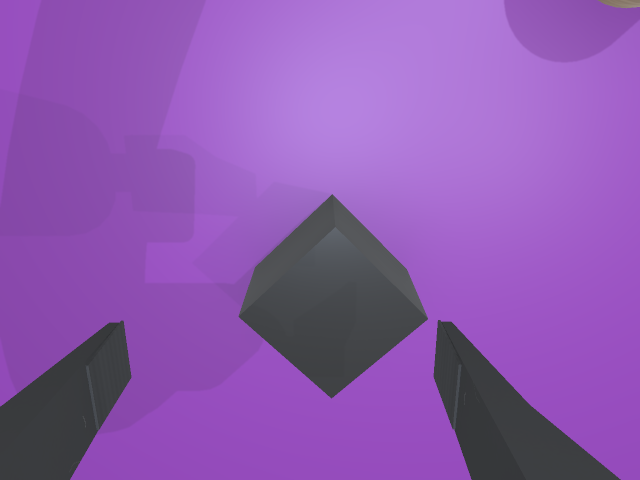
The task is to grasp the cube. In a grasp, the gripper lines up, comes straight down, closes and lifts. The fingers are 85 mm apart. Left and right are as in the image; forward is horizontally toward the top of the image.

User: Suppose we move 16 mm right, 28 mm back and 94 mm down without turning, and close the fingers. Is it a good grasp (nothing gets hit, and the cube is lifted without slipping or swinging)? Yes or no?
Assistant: Yes
